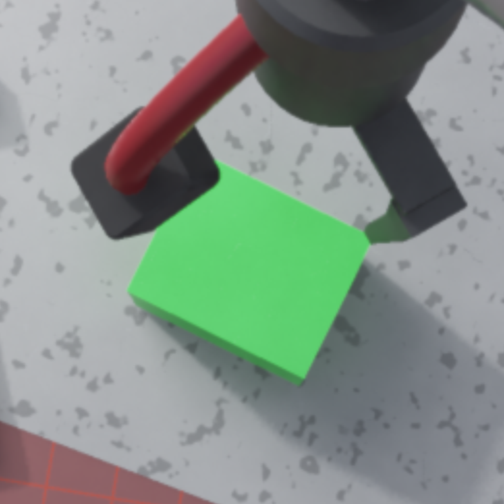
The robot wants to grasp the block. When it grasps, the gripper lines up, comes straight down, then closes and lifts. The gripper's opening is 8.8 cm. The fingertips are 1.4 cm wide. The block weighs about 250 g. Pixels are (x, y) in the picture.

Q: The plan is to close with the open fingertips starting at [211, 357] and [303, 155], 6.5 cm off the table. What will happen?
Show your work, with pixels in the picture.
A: Way in: clear.
Between the pads: nothing. They close 0.9 cm short of it.
Answer: The fingers miss it, and close on air.
